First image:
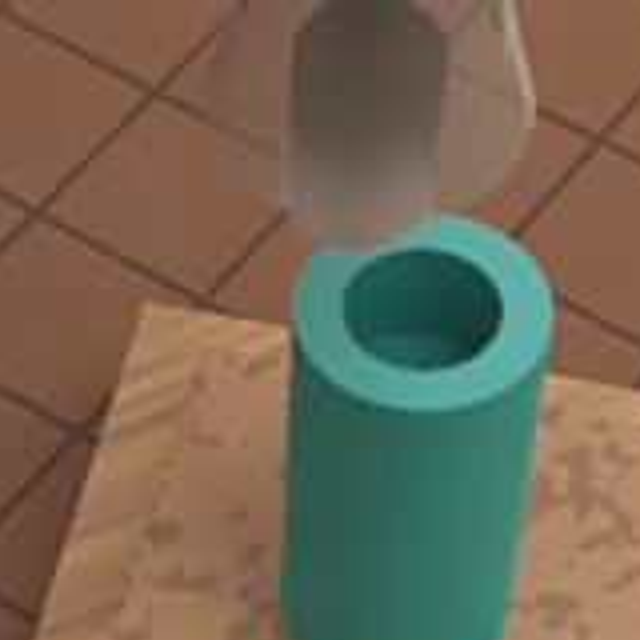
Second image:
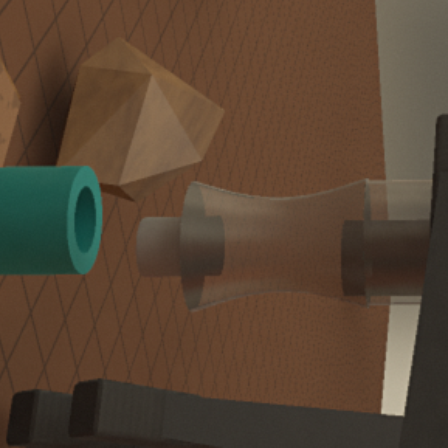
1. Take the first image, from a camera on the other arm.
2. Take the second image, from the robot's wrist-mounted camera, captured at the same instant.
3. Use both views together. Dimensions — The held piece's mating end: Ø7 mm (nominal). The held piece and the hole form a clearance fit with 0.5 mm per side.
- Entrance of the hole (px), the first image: (422, 309)
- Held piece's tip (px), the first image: (358, 197)
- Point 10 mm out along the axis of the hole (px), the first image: (437, 155)
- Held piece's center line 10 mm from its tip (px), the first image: (372, 33)
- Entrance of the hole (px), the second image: (85, 219)
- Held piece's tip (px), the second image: (143, 247)
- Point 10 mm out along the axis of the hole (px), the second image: (169, 218)
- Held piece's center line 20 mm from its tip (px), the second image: (313, 243)
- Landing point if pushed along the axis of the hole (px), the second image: (81, 248)
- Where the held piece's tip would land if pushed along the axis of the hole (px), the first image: (350, 307)

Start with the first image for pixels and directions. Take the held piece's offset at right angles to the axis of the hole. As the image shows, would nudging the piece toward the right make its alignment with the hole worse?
No

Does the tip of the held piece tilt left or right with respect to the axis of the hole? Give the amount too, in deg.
1.0° left

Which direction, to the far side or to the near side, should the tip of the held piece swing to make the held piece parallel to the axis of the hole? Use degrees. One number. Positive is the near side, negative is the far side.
+1.2

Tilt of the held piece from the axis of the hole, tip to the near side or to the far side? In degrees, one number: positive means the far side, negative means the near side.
+1.2
